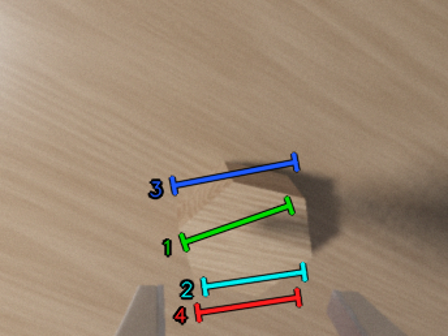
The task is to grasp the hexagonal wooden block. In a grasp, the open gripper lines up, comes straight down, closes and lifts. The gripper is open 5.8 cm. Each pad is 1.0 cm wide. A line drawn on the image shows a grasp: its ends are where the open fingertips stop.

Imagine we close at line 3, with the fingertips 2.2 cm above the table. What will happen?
A finger catches its edge, and pushes it aside.
